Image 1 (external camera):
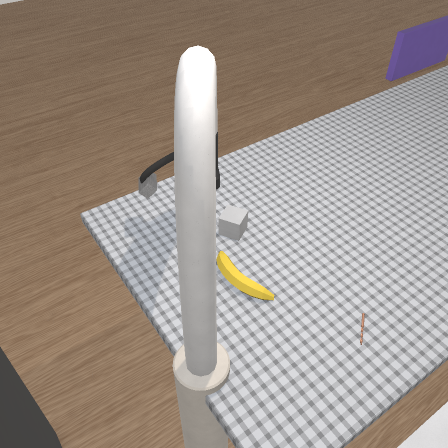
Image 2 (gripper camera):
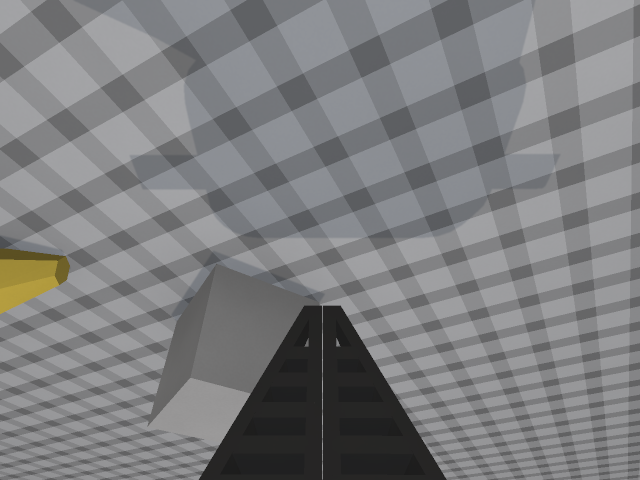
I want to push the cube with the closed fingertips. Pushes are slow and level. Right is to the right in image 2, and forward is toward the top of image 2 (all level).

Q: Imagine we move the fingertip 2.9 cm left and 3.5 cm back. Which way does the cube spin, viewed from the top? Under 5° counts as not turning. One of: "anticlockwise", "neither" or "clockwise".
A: anticlockwise

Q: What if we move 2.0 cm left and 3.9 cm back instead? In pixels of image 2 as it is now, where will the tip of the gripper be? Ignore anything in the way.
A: (264, 376)
